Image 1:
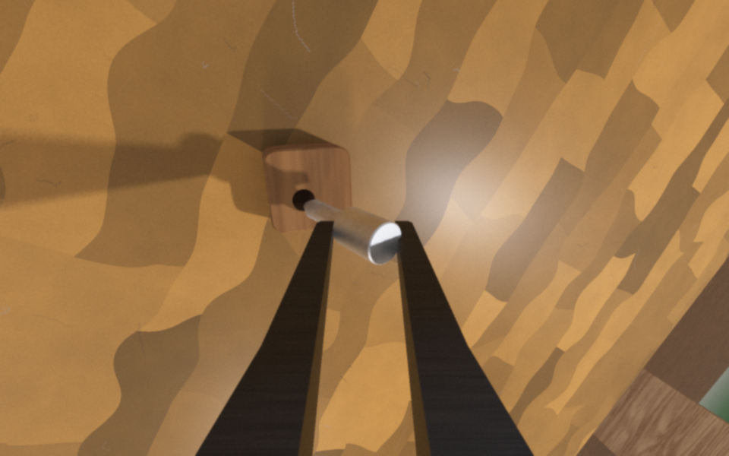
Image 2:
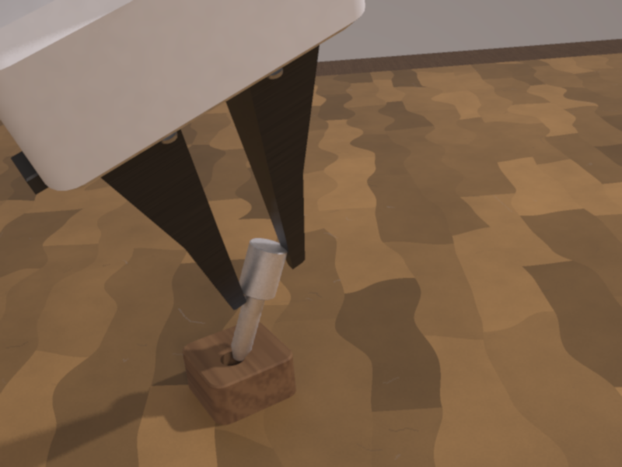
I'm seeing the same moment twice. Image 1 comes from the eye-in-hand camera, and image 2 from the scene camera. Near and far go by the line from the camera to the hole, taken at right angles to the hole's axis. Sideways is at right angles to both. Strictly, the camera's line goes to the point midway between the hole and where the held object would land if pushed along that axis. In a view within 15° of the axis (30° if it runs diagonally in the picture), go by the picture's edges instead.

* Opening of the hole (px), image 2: [232, 358]
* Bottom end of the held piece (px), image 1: [307, 206]
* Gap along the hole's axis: 0.10 cm
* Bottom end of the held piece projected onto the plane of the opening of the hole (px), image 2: [238, 360]
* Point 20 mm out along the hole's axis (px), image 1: [311, 213]
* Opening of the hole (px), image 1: [303, 200]
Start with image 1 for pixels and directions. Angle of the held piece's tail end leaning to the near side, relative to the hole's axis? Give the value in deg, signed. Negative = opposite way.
-11
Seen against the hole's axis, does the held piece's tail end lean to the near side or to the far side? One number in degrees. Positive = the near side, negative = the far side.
-11
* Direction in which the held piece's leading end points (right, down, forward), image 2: [-0.27, 0.93, 0.27]
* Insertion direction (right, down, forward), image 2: [0.07, 0.90, 0.43]
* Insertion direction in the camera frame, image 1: [-0.33, -0.34, 0.88]
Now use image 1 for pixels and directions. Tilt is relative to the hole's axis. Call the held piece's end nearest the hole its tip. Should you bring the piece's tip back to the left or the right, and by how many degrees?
The right, 19°
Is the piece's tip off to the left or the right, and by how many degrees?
The left, 19°
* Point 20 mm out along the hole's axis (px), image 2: [226, 317]
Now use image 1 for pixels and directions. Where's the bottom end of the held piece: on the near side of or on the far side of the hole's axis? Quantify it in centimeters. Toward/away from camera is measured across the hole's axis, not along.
0.30 cm to the far side
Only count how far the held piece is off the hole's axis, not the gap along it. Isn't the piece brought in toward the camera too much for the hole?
No
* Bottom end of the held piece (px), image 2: [238, 358]
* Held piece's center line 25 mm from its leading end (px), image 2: [253, 303]
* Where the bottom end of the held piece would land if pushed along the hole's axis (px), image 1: [307, 205]
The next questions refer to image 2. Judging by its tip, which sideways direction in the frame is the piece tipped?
Left
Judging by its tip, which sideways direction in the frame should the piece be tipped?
Right
